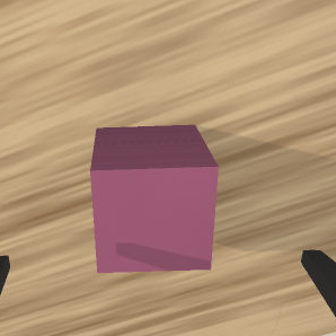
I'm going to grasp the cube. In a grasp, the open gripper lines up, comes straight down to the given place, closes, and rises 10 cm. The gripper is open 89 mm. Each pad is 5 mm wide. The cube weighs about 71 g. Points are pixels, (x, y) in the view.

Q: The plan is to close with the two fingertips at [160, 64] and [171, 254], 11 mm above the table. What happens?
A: It's held firmly, and lifts cleanly.
